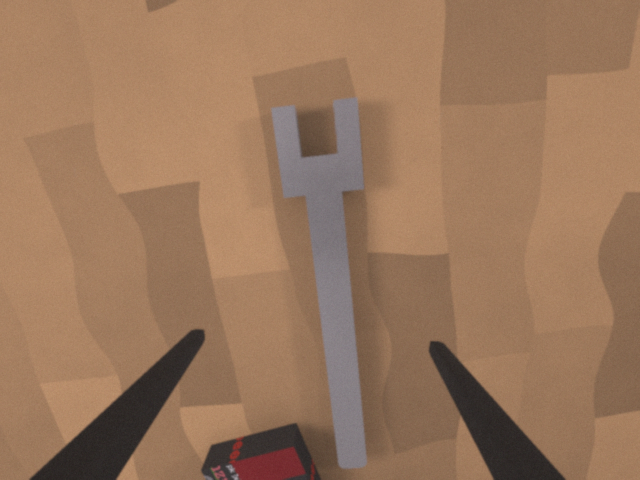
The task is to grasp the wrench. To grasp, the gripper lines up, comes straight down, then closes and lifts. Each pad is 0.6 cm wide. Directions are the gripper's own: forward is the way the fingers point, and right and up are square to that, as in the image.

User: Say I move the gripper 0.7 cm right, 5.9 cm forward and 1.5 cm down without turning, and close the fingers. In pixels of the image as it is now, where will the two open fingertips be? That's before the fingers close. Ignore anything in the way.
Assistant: (258, 301) and (403, 308)

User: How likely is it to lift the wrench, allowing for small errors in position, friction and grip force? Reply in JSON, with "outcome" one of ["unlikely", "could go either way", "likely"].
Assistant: {"outcome": "unlikely"}
